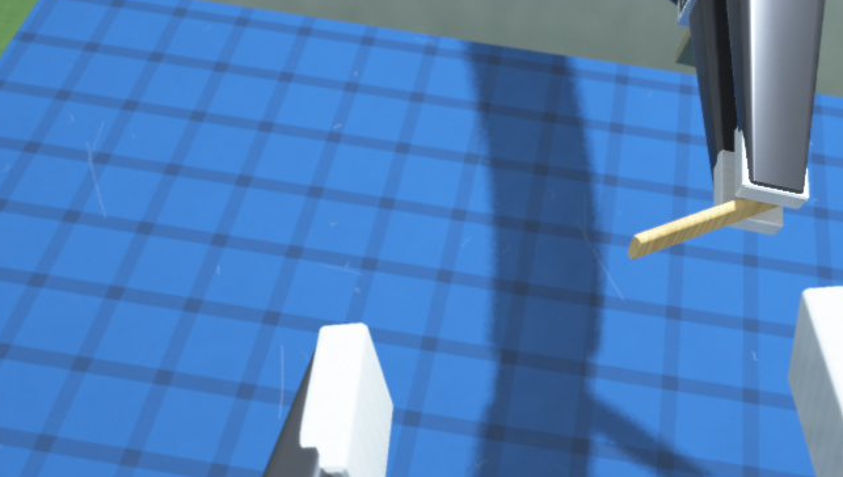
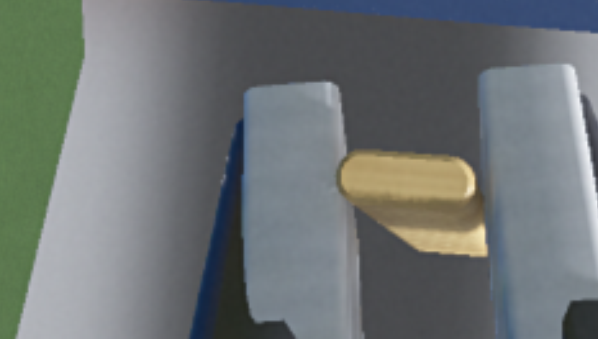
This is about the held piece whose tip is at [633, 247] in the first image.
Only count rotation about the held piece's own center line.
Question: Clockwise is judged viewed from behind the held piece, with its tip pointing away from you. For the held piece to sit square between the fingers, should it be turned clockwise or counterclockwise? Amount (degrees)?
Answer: 9.0° counterclockwise

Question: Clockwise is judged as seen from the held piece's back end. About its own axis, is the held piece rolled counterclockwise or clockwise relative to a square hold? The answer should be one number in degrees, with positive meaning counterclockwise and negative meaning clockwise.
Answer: -9.0

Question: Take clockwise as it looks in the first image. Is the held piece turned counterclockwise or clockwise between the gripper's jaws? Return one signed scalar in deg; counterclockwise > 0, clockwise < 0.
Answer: 9.0

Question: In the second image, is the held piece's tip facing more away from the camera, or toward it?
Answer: Away
